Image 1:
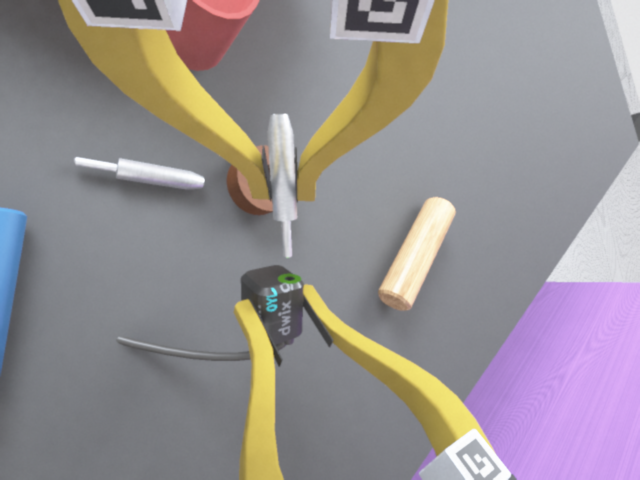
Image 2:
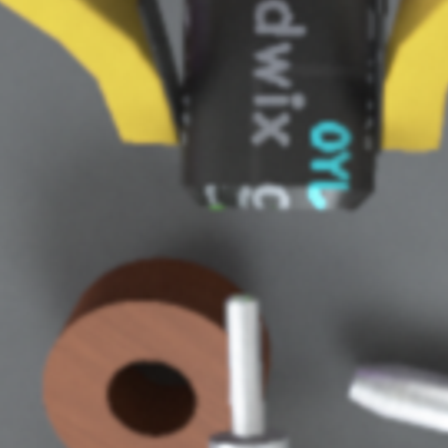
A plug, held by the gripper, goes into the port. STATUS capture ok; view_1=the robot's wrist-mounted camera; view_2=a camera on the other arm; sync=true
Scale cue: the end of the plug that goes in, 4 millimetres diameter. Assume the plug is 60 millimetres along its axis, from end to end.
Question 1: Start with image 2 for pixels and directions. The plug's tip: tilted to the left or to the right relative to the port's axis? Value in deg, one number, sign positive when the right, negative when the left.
-4
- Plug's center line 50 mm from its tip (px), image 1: (280, 140)
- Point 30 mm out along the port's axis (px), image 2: (228, 443)
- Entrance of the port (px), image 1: (289, 278)
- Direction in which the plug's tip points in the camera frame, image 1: [0.03, 0.94, 0.33]
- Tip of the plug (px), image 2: (242, 296)
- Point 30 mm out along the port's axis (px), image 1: (290, 215)
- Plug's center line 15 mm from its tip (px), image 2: (247, 413)
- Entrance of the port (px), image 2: (233, 206)
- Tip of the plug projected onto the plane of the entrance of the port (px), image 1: (287, 279)
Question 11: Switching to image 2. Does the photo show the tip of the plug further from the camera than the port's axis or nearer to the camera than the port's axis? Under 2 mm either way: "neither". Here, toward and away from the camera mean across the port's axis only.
neither
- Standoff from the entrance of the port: 11 mm
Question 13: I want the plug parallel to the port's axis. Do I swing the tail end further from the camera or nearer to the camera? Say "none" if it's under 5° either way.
none
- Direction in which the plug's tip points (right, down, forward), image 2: [-0.03, -0.99, -0.12]
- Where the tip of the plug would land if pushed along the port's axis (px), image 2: (244, 207)
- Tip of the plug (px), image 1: (287, 256)
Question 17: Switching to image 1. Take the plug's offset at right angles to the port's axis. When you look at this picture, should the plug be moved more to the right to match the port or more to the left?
right
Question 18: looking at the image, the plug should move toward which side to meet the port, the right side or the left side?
the right side
